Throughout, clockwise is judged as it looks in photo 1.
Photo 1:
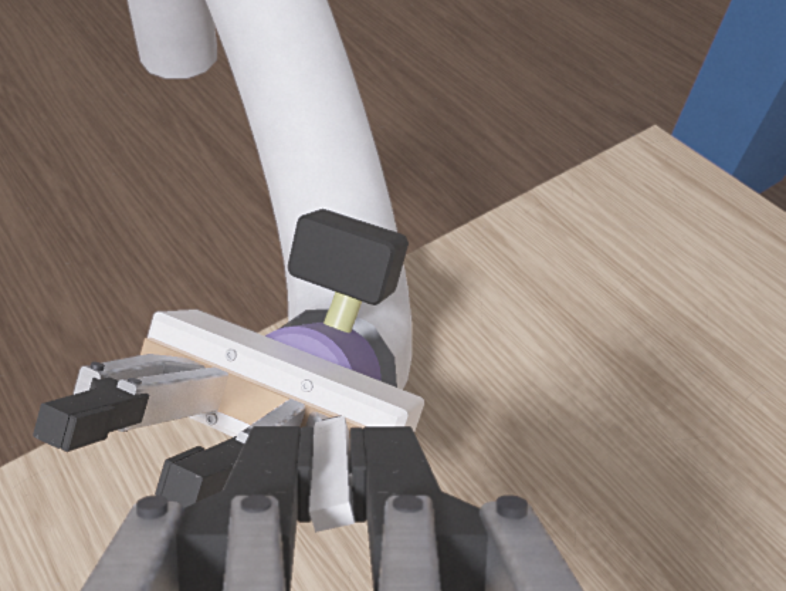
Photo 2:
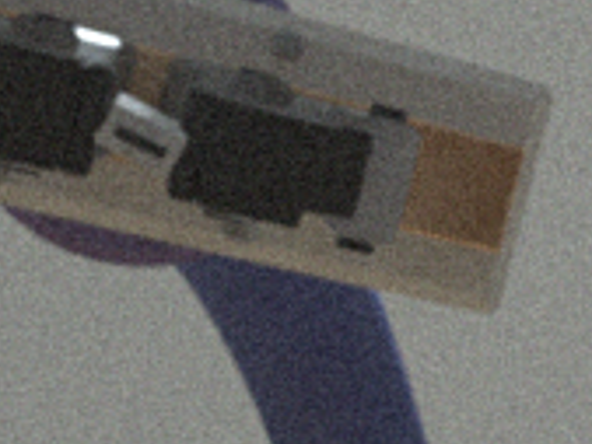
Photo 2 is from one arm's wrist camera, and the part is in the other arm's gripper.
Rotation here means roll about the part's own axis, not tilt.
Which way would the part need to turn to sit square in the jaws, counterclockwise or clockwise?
Clockwise
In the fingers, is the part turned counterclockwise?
Yes
